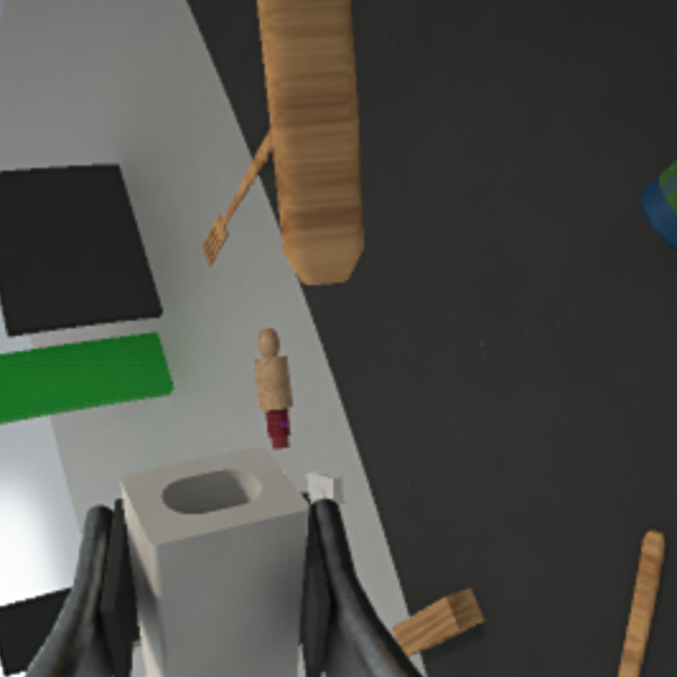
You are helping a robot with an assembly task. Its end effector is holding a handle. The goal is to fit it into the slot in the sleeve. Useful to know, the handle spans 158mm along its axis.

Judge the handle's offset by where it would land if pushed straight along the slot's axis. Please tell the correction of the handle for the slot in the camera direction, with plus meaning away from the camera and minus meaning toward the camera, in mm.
-7.3 mm
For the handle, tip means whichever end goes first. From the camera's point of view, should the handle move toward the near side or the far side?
Toward the near side.
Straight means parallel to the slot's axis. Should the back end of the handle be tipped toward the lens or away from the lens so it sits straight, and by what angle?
Away from the lens, 5.3°
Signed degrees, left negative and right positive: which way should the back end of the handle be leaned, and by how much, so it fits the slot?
+6.0°
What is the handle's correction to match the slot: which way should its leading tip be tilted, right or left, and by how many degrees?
Left, 6.0 degrees
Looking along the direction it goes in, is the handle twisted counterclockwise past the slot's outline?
No.
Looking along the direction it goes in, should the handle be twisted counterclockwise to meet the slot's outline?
Yes.
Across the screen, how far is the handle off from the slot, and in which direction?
13.9 mm to the right
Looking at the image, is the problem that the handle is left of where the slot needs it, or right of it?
It's right of it.
